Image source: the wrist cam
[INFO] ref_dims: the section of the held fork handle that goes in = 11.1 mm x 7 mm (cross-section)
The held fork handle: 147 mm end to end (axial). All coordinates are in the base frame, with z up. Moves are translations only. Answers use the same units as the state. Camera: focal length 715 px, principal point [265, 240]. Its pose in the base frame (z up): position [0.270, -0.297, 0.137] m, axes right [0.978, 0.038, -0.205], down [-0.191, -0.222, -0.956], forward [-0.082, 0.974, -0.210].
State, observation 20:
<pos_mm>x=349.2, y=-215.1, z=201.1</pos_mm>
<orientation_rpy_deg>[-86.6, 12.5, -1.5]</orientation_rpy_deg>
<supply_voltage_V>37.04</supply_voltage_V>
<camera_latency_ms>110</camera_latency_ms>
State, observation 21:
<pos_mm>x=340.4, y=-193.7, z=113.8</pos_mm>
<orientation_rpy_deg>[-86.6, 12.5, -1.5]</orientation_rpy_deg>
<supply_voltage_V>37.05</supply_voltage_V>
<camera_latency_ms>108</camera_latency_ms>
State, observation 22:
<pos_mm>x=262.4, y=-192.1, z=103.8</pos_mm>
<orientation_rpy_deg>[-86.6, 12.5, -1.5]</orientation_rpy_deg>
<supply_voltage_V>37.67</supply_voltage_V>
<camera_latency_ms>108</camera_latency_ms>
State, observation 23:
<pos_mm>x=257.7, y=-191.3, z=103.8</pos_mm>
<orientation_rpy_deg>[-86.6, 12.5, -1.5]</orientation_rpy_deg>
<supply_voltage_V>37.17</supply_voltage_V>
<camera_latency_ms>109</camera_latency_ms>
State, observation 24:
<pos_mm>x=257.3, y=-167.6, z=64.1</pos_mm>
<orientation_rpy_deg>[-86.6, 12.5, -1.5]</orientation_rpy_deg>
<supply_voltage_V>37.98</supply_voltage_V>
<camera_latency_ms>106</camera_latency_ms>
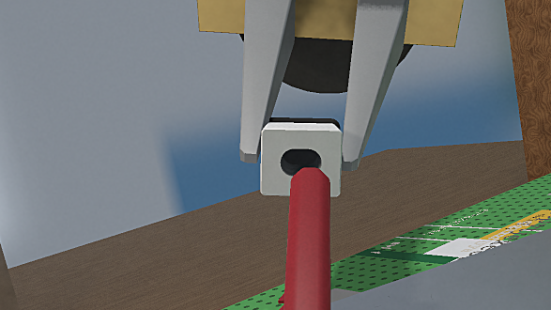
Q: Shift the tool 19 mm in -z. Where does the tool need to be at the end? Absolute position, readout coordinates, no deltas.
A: x=257.3, y=-167.6, z=45.1
